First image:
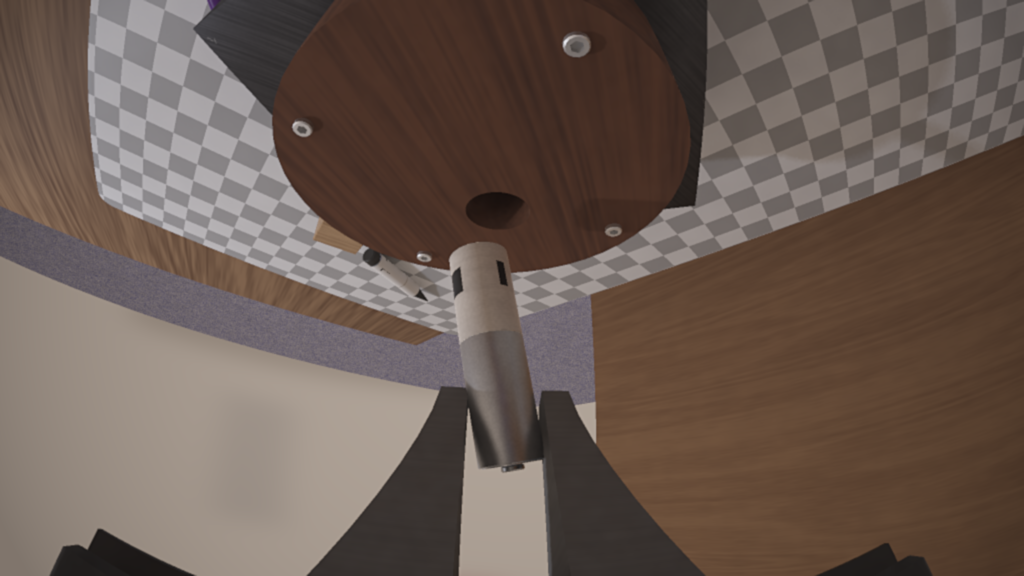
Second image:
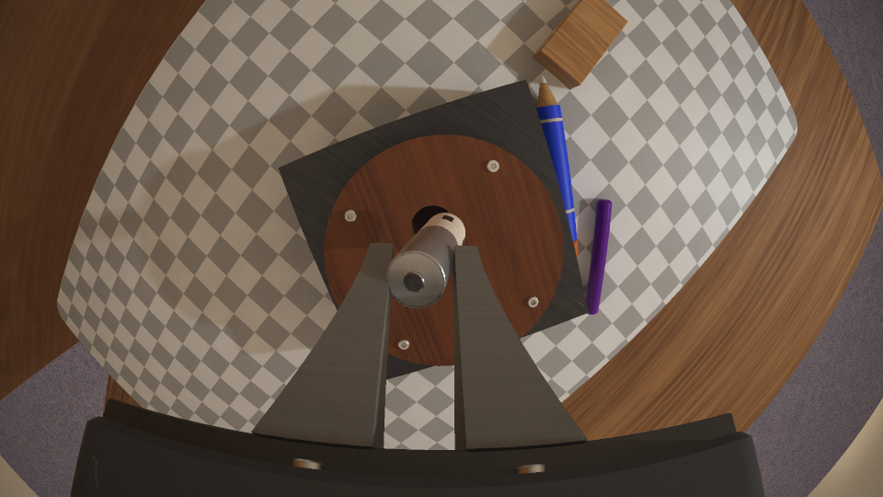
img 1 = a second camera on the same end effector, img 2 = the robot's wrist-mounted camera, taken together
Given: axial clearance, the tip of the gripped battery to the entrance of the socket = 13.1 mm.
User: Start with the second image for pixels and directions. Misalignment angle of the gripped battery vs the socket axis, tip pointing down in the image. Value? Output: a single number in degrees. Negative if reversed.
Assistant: -1
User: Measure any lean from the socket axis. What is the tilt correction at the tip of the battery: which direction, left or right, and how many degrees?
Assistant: Left, 11°
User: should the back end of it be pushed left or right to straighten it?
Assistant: right
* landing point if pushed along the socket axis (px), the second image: [443, 225]
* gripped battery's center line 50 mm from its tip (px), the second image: [414, 280]
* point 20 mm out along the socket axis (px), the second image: [433, 238]
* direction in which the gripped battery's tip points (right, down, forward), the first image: [-0.17, -0.89, 0.42]
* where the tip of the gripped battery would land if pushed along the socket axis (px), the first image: [481, 213]
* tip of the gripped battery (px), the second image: [445, 232]
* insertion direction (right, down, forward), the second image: [-0.04, -0.26, 0.97]
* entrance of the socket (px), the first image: [497, 212]
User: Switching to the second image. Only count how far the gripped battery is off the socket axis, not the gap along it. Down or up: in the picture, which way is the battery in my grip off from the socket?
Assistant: up
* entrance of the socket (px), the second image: [432, 226]
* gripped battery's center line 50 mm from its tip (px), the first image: [512, 465]
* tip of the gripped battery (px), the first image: [478, 256]
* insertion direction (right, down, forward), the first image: [0.02, -0.90, 0.43]
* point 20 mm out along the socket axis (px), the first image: [494, 280]
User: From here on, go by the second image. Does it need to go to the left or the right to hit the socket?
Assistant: left
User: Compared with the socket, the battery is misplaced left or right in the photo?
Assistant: Right
